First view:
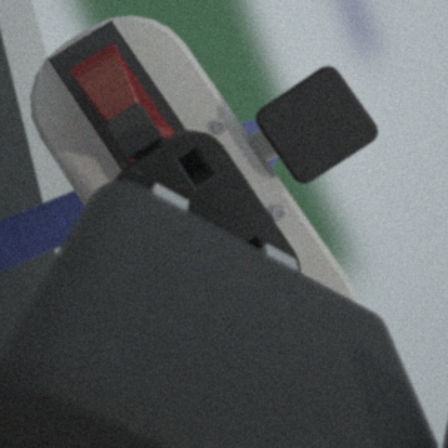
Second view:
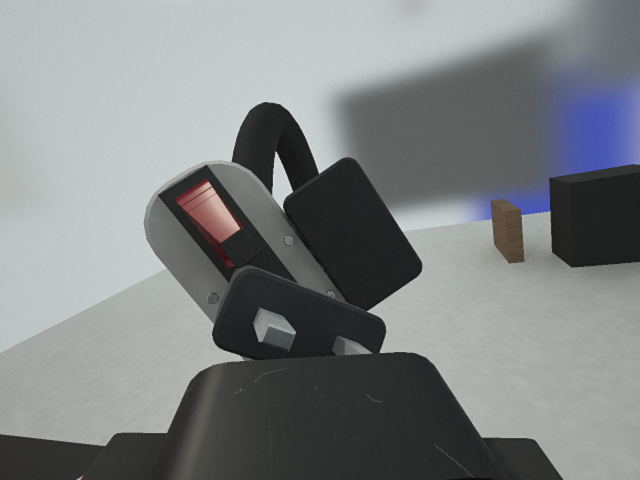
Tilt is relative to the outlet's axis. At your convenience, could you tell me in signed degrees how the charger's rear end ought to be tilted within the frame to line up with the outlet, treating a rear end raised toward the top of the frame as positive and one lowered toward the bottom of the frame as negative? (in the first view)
+20°
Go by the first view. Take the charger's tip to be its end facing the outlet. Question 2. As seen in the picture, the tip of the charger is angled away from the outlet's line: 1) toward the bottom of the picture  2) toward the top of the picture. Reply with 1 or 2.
2
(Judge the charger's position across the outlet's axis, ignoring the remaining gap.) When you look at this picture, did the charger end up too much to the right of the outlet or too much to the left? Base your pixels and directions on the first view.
left
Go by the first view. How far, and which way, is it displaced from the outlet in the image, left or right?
2.8 mm left
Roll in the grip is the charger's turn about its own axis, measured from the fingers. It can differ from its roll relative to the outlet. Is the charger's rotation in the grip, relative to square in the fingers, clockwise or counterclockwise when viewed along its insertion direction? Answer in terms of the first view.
Clockwise
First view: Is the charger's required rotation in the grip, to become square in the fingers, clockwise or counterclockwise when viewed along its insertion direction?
Counterclockwise
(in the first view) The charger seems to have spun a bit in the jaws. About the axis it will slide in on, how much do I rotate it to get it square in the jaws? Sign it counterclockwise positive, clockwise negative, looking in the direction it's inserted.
30°
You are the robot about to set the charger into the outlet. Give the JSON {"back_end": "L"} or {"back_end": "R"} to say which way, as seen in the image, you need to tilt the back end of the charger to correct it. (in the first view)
{"back_end": "R"}
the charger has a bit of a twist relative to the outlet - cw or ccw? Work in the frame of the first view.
ccw
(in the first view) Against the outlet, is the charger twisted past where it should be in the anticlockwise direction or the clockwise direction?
anticlockwise
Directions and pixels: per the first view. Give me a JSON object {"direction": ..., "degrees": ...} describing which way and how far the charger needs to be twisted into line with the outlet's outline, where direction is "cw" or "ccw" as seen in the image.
{"direction": "cw", "degrees": 26}
